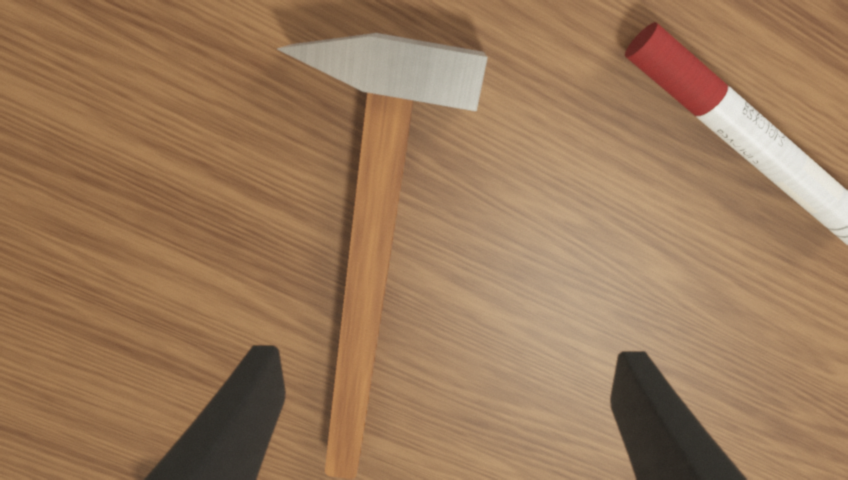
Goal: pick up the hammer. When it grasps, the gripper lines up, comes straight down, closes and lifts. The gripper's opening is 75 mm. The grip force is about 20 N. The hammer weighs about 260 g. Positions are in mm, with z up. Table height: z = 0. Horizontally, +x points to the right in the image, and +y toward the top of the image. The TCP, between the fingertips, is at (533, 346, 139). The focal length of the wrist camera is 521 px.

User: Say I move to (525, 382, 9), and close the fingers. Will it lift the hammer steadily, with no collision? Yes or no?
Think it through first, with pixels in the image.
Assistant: Open fingertips: (342, 106) and (518, 105)
Their height above the table: 9 mm
Way in: clear.
The fingers overlap it by 12 mm from their tips.
Width at the pads: 47 mm
Once gripped, the pads press on it about 10° from head-on.
Weight: about 260 g
Center of mass: (394, 112), 10 mm horizontally from the middle of where it's gripped
The pads can hold that.
Answer: Yes
